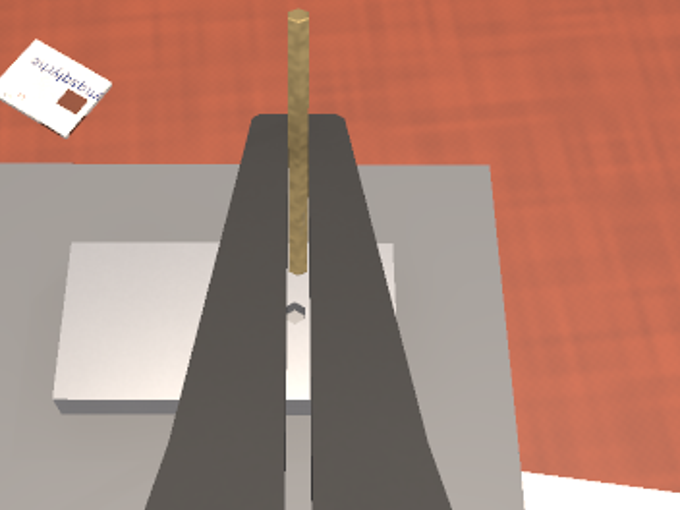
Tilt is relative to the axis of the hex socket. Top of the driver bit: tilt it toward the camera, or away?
Toward
